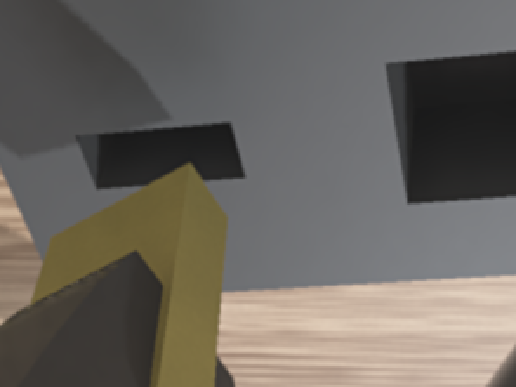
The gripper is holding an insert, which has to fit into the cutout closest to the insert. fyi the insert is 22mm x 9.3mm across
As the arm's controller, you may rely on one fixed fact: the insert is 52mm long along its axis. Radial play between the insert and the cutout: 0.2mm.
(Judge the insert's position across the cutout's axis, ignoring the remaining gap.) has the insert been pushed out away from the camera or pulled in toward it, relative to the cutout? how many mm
pushed out away from the camera, 1 mm
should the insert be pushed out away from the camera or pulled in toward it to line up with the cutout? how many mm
pulled in toward the camera, 1 mm
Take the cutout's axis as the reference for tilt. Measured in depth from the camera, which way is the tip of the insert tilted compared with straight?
Away from the camera
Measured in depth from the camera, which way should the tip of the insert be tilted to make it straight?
Toward the camera
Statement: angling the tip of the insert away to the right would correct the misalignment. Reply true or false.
true
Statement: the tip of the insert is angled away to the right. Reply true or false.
false
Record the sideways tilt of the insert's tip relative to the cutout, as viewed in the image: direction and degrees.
Left, 3°
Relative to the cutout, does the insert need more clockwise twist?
Yes.
